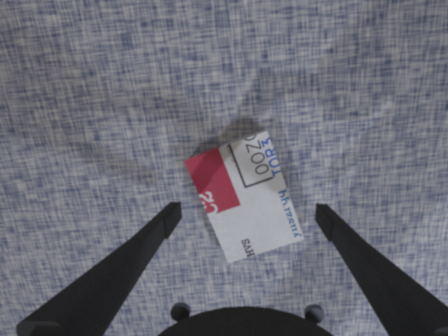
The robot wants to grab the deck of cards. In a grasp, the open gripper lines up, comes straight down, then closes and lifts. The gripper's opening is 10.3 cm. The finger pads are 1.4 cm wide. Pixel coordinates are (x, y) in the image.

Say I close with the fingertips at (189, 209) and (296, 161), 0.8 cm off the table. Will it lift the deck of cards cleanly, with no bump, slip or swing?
Yes
